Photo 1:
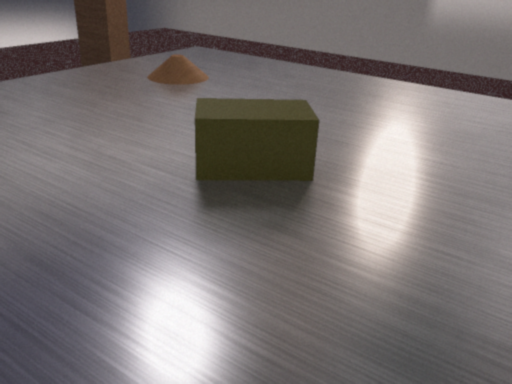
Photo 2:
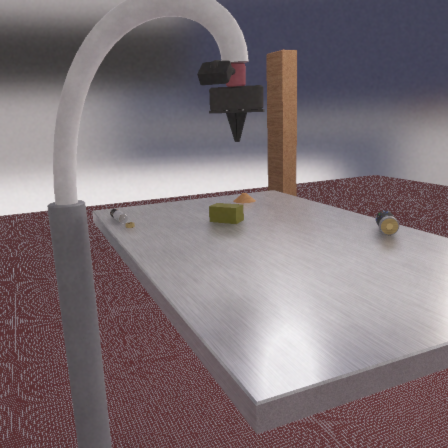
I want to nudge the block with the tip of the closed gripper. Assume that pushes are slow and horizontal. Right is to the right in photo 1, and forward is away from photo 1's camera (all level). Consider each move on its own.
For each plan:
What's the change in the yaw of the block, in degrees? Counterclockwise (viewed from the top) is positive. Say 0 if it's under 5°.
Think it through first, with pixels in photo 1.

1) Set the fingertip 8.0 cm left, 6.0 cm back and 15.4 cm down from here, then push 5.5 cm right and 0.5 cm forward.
Center of mass: (253, 138)
Path: (108, 154) to (211, 155)
Looking along the push, its line passes 0.3 cm right of the center of mass.
That leaves almost no lever to turn it.
Answer: 0

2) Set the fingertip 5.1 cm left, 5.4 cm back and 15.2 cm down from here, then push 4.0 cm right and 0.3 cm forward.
Center of mass: (253, 138)
Path: (163, 148) to (236, 149)
The line of the push goes through the center of mass.
That leaves almost no lever to turn it.
Answer: 0
